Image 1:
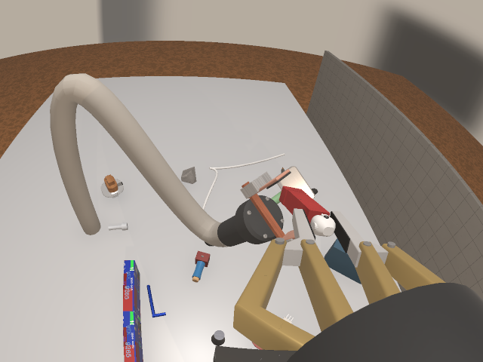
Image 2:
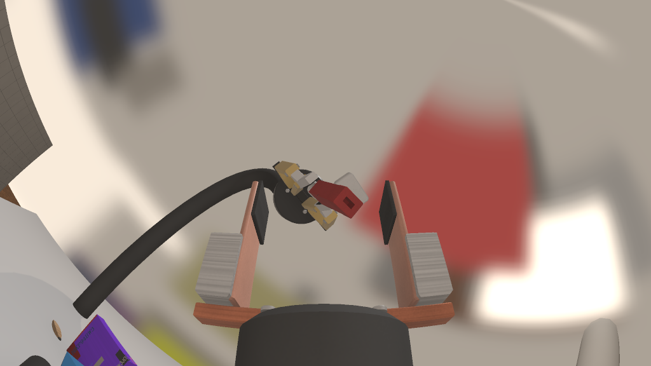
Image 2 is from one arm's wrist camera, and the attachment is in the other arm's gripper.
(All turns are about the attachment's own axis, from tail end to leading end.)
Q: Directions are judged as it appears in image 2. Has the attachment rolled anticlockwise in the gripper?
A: yes

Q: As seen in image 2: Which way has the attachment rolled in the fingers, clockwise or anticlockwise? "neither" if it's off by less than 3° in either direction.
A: anticlockwise
